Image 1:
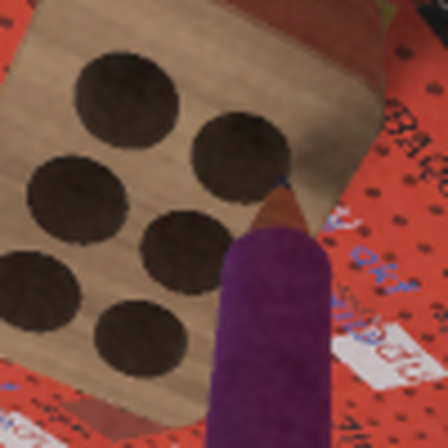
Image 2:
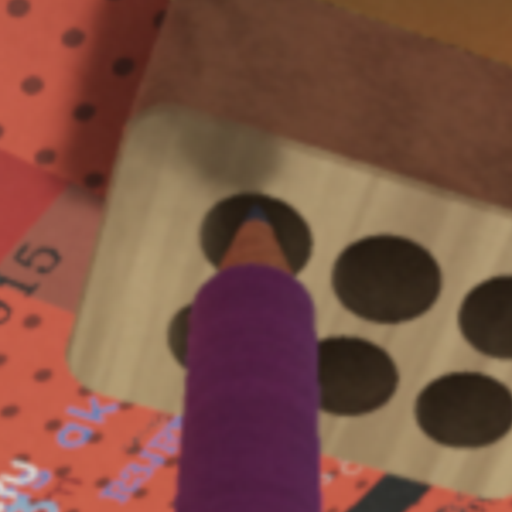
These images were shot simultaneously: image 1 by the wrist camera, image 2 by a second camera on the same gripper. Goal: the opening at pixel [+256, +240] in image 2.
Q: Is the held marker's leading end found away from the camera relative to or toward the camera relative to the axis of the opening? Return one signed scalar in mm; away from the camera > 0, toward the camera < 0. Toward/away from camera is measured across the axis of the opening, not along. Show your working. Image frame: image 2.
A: Image 2: leading end at (256, 211), opening at (256, 240)
Image 1: leading end at (282, 178), opening at (241, 159)
Let g be the gap along the axis, d the offset away from image 2's camera, and s the offset to the right in image 2
s ≈ -0.8 mm
In image 2 it looks -4.2 mm out along the axis: 0.58 g + 0.81 d = -4.2
In image 1 it looks 7.2 mm across the axis (right is positive): -0.98 d - 0.18 s = 7.2
Solving: g = 2.8 mm, d = -7.2 mm
=> -7.2

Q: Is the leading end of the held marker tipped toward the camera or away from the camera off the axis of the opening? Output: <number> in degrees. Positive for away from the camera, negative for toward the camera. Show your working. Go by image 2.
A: If it were straight, the held marker would be seen about 35° from end-on
It's seen about 31° from end-on
Its tail end leans 35 - 31 = 4° toward the camera, so its leading end points away from the camera
=> +4

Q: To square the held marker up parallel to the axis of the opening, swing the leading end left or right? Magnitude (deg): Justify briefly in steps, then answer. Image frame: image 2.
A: Leading end at (256, 211)
50 mm back along its center line: (250, 431)
If it were straight, that would be at (207, 445)
The difference has a component of 39.4 px right
At about 8.55 px/mm, that's 39.4 / 8.55 = 4.6 mm
Its tail end leans asin(4.6 / 50) = 5° that way, so its leading end points left
=> 5° right
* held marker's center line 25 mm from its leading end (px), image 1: (277, 266)
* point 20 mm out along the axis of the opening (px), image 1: (230, 214)
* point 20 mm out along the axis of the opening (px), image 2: (239, 322)
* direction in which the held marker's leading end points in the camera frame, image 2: [-0.11, -0.59, 0.80]
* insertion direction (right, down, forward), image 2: [-0.01, -0.62, 0.78]
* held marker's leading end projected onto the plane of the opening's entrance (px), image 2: (258, 200)
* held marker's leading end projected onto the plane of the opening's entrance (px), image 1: (283, 170)
